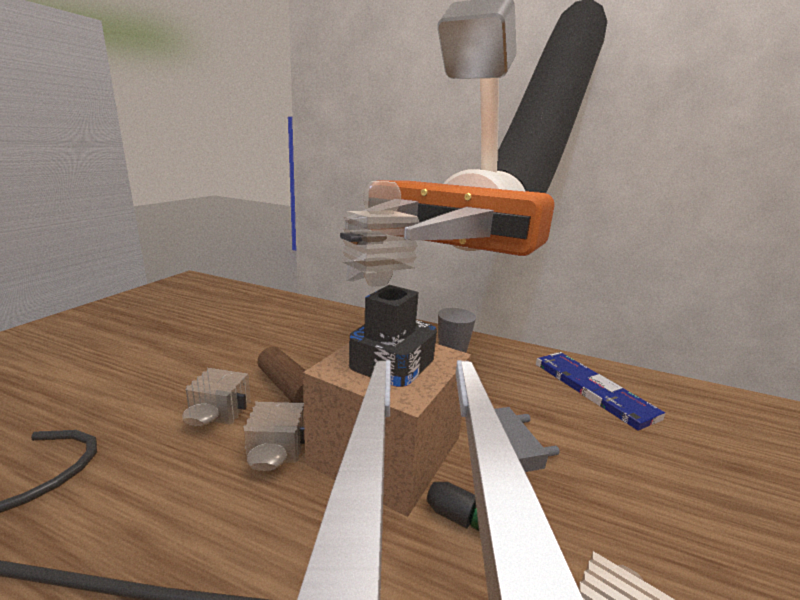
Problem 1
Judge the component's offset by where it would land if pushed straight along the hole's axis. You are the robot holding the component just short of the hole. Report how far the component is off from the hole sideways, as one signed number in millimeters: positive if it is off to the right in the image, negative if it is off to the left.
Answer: -8.9 mm
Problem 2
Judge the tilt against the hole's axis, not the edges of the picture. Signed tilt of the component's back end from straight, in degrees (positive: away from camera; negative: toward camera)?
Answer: +3°
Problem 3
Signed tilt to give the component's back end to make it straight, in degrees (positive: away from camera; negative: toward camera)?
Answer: -3°
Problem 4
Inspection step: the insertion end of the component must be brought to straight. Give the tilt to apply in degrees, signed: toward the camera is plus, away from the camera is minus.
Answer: -3°
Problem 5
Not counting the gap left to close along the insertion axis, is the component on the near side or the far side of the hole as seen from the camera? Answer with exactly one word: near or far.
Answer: far
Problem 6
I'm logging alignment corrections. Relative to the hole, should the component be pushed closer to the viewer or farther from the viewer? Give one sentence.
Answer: It should be pushed closer to the viewer.
